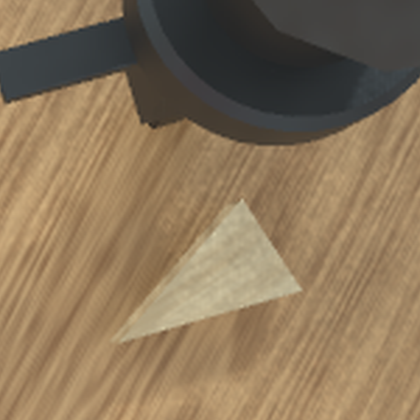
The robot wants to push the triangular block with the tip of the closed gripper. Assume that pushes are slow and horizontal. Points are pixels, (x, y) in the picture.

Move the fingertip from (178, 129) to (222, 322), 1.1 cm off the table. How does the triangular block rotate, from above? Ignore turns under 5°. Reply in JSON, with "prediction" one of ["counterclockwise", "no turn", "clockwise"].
{"prediction": "clockwise"}
